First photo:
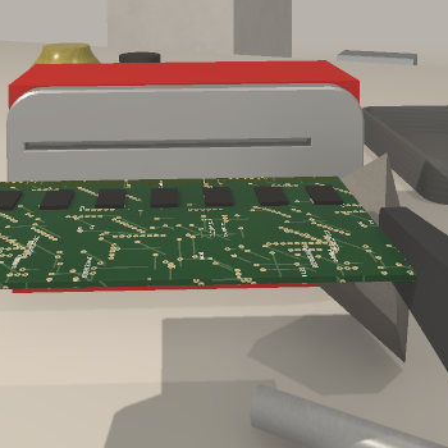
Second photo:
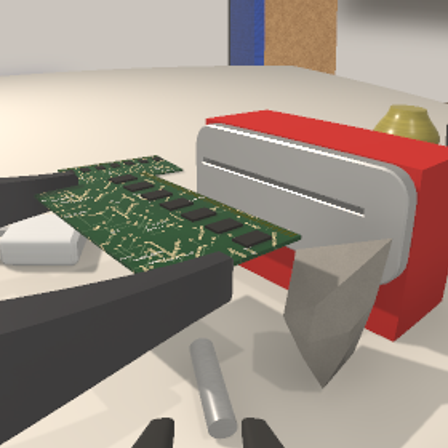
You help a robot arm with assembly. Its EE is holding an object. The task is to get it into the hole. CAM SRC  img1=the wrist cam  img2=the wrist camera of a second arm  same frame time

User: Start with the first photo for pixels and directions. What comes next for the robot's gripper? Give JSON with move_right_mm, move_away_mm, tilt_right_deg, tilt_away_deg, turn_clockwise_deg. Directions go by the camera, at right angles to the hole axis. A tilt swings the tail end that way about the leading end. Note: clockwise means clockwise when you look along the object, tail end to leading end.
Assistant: {"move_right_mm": 0.4, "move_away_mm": 0.0, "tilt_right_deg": 0, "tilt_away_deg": 0, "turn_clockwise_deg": 0}
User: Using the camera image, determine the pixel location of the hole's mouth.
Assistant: [168, 144]
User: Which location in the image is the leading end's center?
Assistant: [167, 181]
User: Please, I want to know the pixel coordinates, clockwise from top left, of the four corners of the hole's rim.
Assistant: [29, 143], [306, 138], [306, 146], [29, 150]
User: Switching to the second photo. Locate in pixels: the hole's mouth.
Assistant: [271, 182]
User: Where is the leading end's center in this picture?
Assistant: [209, 199]
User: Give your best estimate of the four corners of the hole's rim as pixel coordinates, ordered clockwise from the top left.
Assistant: [204, 158], [360, 208], [359, 214], [204, 162]
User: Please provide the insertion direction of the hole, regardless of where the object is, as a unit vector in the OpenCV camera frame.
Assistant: [0.78, -0.19, 0.60]
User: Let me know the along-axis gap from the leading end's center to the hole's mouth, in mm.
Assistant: 35.8
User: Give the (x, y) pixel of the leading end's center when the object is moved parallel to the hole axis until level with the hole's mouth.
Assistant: [271, 182]
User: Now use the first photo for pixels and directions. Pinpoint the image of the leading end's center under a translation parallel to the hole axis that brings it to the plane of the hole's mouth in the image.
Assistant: [167, 144]
